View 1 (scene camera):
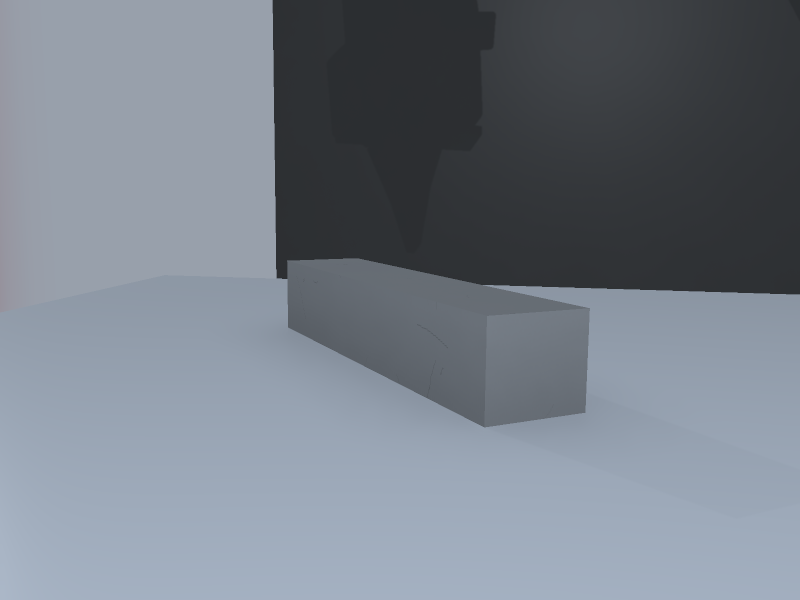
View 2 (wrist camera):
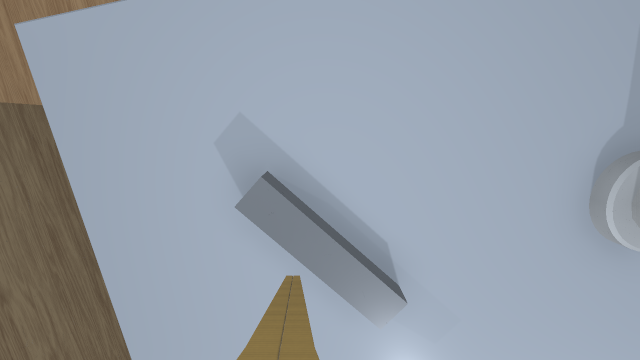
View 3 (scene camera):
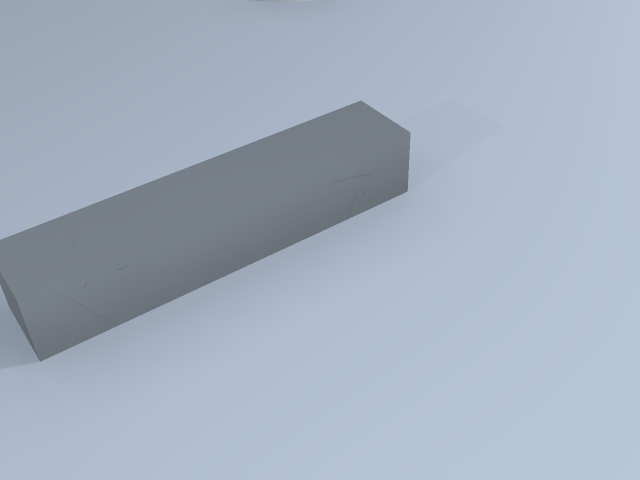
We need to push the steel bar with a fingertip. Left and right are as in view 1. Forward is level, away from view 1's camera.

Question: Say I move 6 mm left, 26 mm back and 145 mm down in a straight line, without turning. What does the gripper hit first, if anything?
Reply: The steel bar
